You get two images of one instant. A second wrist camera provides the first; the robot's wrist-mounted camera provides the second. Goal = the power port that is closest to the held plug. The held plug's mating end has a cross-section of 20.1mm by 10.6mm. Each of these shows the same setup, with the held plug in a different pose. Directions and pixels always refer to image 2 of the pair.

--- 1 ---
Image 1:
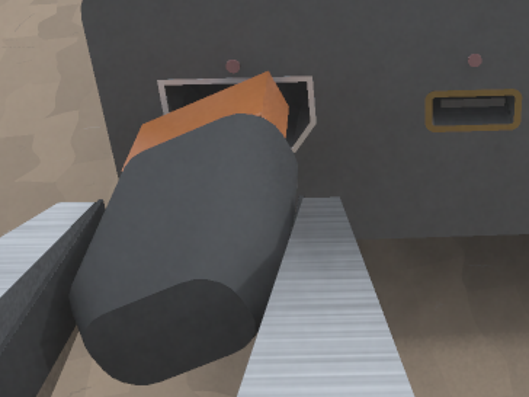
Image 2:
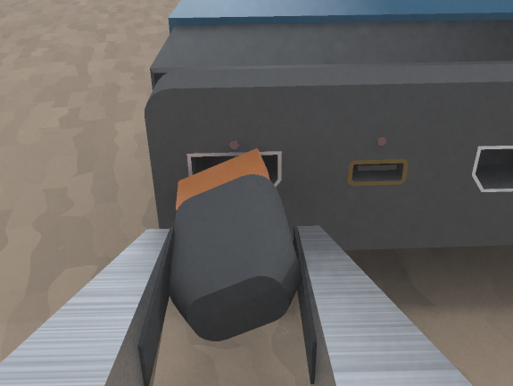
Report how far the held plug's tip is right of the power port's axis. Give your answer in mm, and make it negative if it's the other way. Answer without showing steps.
-2.0

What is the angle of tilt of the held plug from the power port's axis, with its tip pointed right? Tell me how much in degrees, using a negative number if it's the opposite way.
-4

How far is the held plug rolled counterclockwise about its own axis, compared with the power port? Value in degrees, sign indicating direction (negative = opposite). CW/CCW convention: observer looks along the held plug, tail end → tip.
+22

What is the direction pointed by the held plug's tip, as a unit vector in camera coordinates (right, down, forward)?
[-0.10, -0.46, 0.88]

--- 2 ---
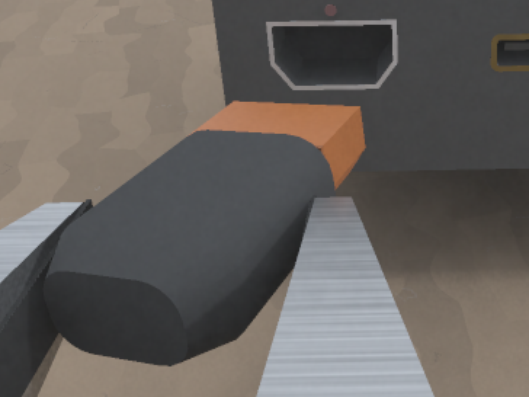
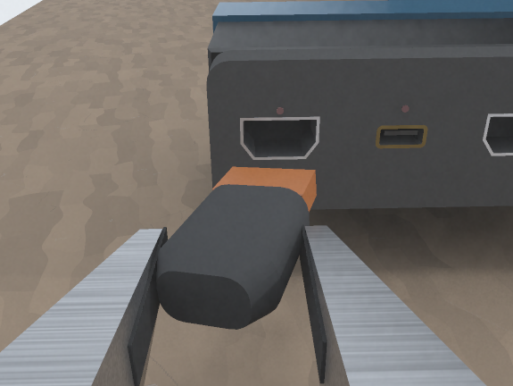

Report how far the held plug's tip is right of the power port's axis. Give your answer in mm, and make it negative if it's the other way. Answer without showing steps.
-3.0

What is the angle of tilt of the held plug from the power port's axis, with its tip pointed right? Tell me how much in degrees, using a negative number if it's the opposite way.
+18

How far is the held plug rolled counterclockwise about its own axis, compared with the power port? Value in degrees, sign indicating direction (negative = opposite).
+5

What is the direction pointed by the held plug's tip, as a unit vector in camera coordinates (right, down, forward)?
[0.30, -0.40, 0.87]
